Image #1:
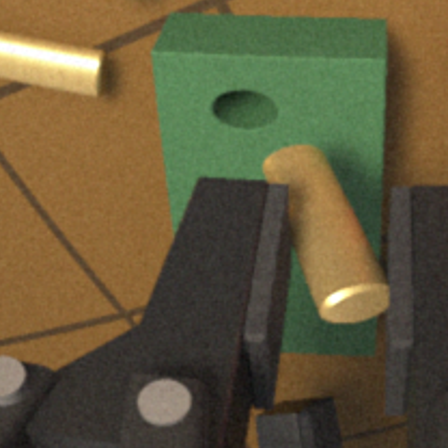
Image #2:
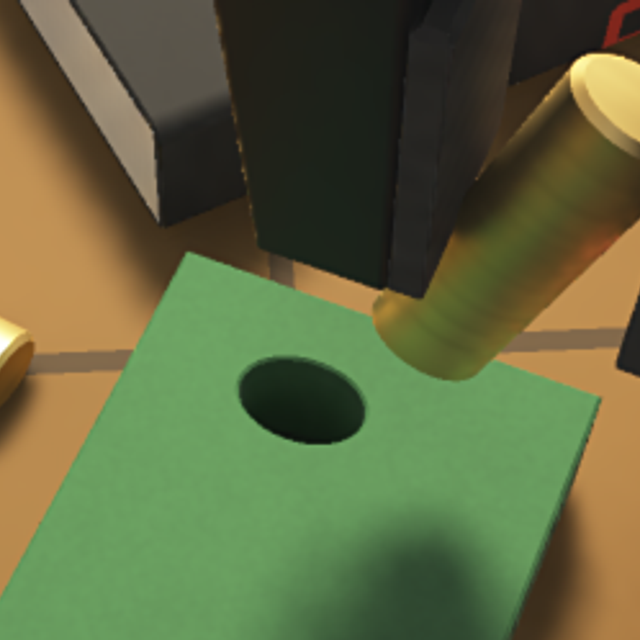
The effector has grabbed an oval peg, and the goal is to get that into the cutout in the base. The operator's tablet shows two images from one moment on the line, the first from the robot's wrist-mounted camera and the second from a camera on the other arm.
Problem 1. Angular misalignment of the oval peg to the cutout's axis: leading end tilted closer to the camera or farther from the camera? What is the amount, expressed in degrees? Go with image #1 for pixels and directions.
Farther, 4°
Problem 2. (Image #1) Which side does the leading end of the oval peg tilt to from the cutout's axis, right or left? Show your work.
Leading end at [293, 160]
20 mm back along its center line: [337, 260]
If it were straight, that would be at [276, 265]
The difference has a component of 59.3 px right
At about 8.93 px/mm, that's 59.3 / 8.93 = 6.6 mm
Its rear end leans asin(6.6 / 20) = 19° that way, so its leading end points left
=> Left
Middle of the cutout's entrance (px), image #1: [244, 111]
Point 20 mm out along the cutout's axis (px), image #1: [221, 198]
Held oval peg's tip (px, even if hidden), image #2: [424, 338]
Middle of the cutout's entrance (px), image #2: [302, 400]
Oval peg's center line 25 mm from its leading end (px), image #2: [617, 134]
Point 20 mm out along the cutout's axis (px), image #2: [312, 224]
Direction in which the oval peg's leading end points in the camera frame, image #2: [-0.34, 0.28, 0.90]
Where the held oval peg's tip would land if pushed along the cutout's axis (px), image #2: [409, 434]
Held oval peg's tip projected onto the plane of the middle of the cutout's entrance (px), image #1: [301, 111]
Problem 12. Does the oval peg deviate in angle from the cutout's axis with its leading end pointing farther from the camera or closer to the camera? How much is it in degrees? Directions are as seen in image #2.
Farther, 6°
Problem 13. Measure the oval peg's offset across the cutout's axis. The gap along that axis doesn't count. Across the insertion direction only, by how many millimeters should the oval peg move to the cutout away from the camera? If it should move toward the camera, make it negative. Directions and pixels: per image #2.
+1.9 mm
